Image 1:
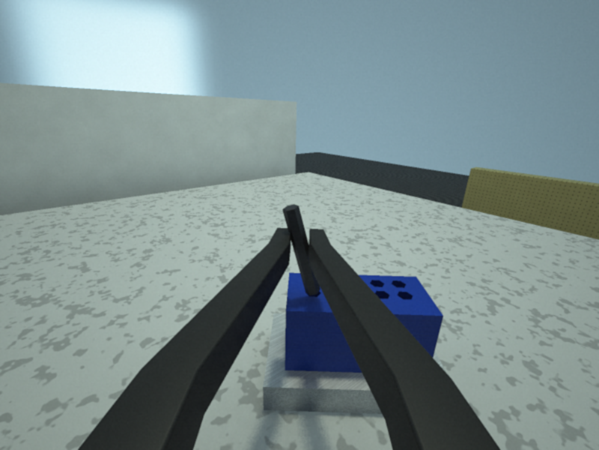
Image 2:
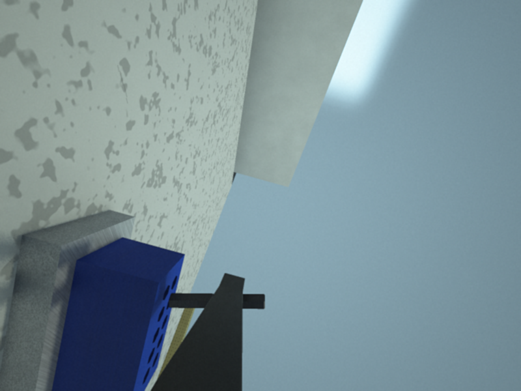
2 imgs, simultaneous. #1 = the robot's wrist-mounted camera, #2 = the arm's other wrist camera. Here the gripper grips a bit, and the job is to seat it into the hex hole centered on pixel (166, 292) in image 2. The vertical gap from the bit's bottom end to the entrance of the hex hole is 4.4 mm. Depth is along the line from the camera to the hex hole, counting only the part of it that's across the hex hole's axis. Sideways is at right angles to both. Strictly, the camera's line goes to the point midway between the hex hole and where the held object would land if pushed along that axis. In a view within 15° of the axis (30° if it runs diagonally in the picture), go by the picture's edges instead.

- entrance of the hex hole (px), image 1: (313, 292)
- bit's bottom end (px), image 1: (313, 291)
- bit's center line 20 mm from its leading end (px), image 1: (303, 255)
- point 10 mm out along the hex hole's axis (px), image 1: (314, 275)
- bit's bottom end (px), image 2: (170, 300)
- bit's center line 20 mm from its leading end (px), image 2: (213, 300)
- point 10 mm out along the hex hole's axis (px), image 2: (186, 298)
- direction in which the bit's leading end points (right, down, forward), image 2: [-1.00, 0.00, 0.02]
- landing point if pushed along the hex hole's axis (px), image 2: (161, 297)
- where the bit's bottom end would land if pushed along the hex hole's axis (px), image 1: (312, 299)
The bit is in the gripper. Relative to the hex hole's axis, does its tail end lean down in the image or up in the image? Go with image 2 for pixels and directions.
up
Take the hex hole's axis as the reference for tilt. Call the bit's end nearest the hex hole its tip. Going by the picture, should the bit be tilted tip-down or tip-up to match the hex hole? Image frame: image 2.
tip-up
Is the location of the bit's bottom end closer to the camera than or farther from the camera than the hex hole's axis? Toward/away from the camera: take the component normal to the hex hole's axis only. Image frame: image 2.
closer
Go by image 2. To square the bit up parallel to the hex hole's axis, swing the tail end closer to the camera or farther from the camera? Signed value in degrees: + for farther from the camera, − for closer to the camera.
8.5
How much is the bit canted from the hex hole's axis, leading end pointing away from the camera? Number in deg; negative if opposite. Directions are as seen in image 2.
8.5
